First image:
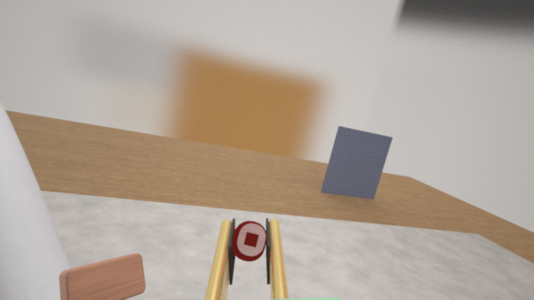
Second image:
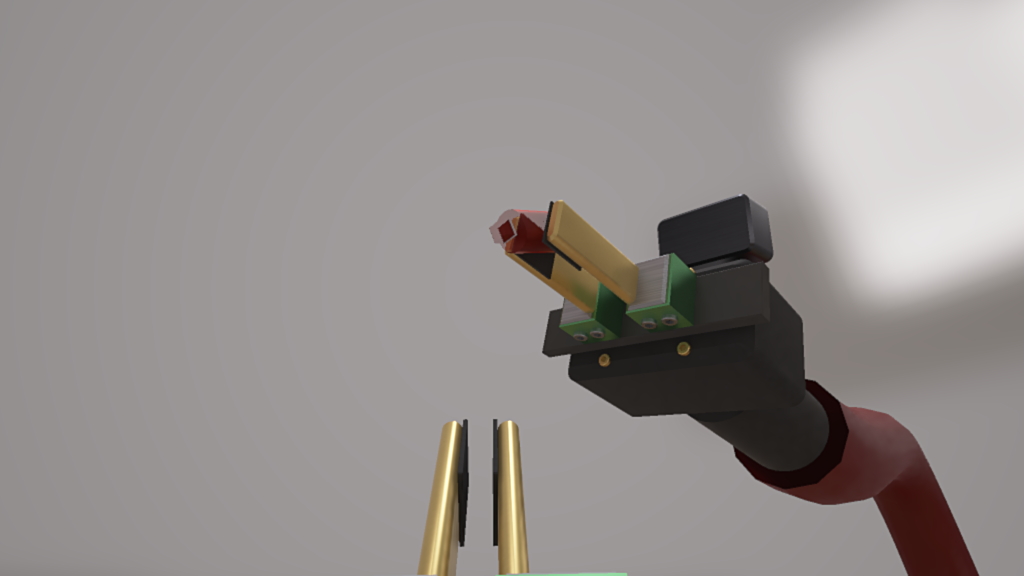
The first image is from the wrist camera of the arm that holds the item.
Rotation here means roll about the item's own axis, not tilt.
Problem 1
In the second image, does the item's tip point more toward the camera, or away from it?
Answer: Toward

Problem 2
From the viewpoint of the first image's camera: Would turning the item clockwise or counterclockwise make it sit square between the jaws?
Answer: Counterclockwise

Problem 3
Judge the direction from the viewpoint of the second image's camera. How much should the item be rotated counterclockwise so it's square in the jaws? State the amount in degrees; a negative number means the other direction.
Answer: -14

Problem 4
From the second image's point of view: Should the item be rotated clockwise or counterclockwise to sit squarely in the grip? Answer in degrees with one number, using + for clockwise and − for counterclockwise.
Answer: 14

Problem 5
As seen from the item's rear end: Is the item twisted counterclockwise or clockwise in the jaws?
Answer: Clockwise
